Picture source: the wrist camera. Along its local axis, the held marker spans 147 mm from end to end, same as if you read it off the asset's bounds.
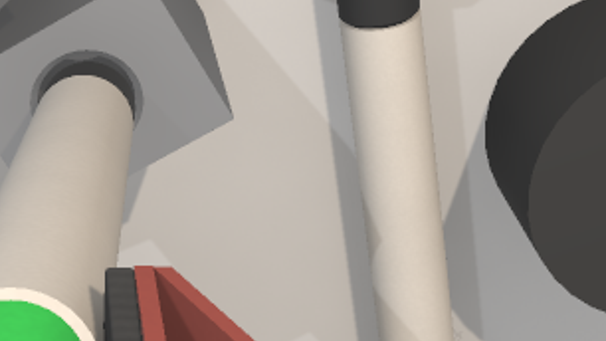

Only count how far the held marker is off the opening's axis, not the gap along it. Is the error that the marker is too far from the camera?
No
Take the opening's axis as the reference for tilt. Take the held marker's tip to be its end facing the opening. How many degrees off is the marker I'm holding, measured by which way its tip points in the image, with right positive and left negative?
3.8°
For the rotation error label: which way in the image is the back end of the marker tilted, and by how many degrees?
Left, 3.8°
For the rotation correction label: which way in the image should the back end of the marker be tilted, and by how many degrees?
Right, 3.8°
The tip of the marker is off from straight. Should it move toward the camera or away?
toward
